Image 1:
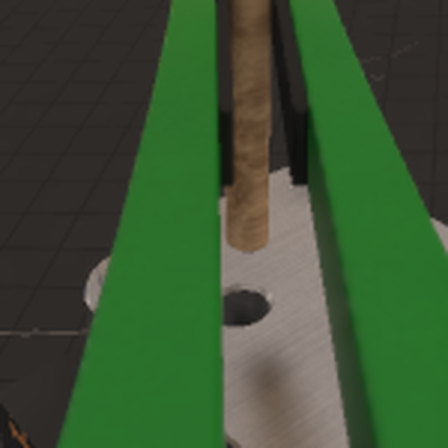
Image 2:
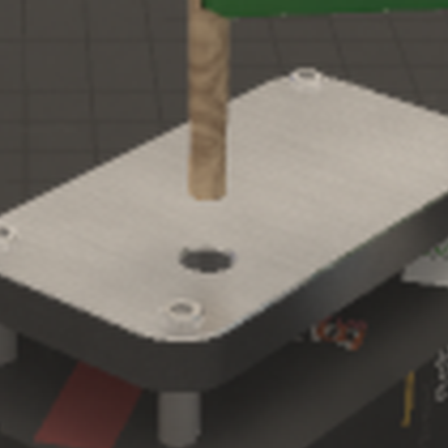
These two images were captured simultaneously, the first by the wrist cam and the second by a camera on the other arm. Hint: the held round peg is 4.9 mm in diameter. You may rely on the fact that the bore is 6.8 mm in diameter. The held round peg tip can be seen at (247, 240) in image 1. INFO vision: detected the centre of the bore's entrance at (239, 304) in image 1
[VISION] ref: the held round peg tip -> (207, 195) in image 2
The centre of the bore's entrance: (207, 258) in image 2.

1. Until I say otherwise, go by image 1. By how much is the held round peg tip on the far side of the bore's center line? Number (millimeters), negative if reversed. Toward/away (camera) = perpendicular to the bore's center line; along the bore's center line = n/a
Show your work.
Image 1: lower end at (247, 240), bore at (239, 304)
Image 2: lower end at (207, 195), bore at (207, 258)
Let g be the gap along the axis, d the offset away from image 1's camera, and s the offset to the right in image 1
s ≈ 1.8 mm
In image 1 it looks 6.5 mm out along the axis: 0.82 g + 0.58 d = 6.5
In image 2 it looks -0.3 mm across the axis (right is positive): -0.93 d - 0.35 s = -0.3
Solving: g = 8.2 mm, d = -0.4 mm
So: -0.4

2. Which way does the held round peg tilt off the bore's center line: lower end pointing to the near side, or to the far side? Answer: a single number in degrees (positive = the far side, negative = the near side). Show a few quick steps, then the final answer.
If it were straight, the held round peg would be seen about 57° from end-on
It's seen about 57° from end-on
Its upper end leans 57 - 57 = 0°
So: 0

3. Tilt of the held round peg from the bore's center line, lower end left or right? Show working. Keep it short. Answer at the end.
Lower end at (247, 240)
20 mm back along its center line: (248, 79)
If it were straight, that would be at (226, 79)
The difference has a component of 22.0 px right
At about 8.84 px/mm, that's 22.0 / 8.84 = 2.5 mm
Its upper end leans asin(2.5 / 20) = 7° that way, so its lower end points left
So: left

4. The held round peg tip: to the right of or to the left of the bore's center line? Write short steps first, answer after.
Lower end at (247, 240), bore at (239, 304)
Gap along the axis ≈ 8.2 mm
Pushed straight in, it lands at (255, 304)
Its miss has a component of 15.5 px right
Scale that way ≈ 8.53 px/mm
Offset = 15.5 / 8.53 = 1.8 mm
So: right
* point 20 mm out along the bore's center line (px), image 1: (218, 147)
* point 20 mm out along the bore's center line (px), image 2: (212, 118)
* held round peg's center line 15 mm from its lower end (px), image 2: (208, 84)
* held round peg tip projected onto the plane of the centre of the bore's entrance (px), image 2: (205, 251)

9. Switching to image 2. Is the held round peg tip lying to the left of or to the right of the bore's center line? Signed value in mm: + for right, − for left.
-0.3
